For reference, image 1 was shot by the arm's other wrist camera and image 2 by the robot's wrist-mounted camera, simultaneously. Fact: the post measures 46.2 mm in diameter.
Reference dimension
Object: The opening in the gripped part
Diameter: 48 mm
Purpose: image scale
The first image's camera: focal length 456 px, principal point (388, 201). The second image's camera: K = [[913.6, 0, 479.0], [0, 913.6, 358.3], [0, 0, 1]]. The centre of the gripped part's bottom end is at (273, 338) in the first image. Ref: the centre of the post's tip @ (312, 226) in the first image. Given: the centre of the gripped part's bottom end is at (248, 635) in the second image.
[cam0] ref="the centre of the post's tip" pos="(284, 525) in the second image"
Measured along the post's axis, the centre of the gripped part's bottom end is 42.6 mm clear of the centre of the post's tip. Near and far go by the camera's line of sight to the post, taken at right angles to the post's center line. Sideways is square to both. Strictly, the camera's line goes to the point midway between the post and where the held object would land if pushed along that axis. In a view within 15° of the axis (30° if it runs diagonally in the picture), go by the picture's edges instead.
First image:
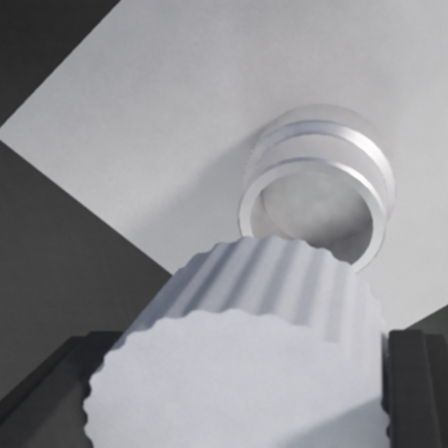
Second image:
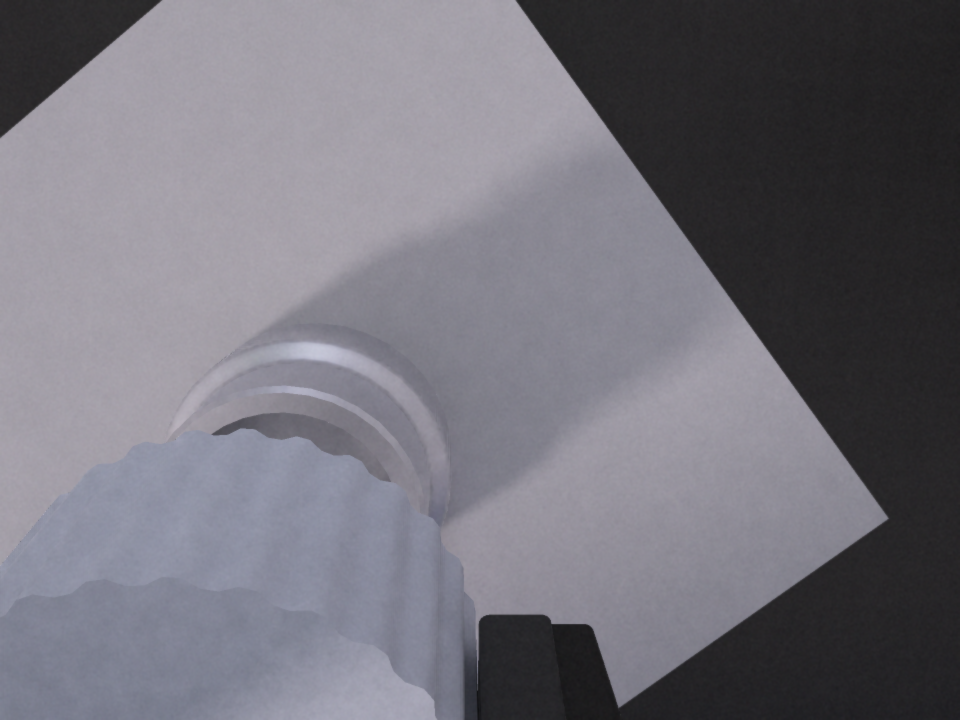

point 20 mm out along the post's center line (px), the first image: (302, 266)
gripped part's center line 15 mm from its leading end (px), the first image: (257, 386)
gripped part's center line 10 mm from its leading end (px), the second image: (228, 696)
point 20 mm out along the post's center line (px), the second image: (258, 579)
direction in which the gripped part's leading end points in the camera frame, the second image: [-0.02, -0.35, 0.94]
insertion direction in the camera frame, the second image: [-0.03, -0.20, 0.98]
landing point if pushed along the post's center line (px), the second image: (306, 505)
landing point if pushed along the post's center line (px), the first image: (301, 236)
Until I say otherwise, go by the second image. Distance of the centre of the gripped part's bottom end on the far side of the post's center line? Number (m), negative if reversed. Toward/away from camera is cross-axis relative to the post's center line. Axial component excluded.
-0.0047
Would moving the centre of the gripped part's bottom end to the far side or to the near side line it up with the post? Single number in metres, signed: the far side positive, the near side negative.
0.0047
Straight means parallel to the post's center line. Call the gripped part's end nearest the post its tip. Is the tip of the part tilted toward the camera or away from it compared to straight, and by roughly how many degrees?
Toward the camera, 8°
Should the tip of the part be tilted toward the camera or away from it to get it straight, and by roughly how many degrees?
Away from the camera, 8°
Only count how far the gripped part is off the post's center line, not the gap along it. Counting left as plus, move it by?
1.9 mm
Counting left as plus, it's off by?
-1.9 mm
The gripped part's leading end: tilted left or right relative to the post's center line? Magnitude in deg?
4° left
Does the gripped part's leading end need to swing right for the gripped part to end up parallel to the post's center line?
yes
